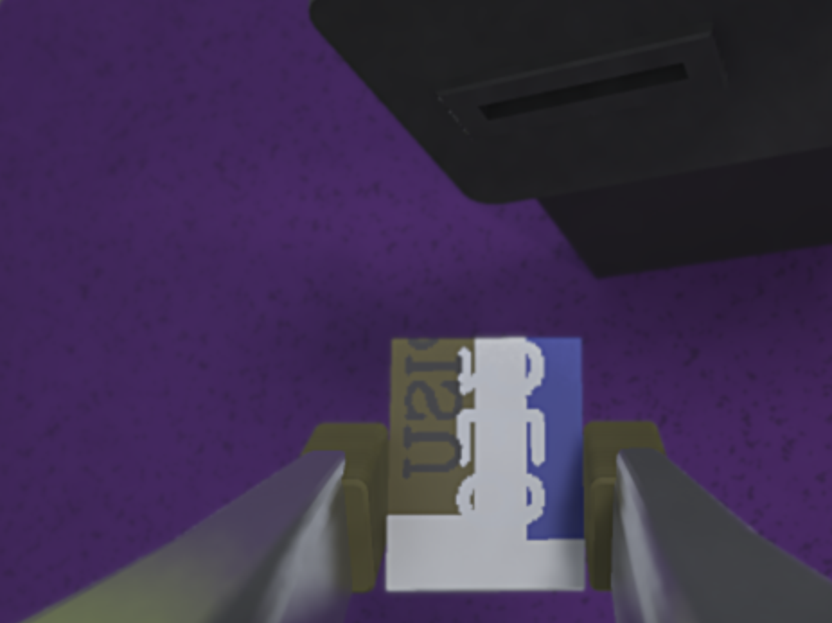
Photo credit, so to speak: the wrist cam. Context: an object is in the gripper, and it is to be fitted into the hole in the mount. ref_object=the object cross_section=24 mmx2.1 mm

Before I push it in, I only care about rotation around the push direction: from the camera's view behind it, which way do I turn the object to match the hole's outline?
Counterclockwise

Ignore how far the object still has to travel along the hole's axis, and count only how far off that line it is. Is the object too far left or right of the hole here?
left

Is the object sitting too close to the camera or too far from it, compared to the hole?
Too far

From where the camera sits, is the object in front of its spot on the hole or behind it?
behind
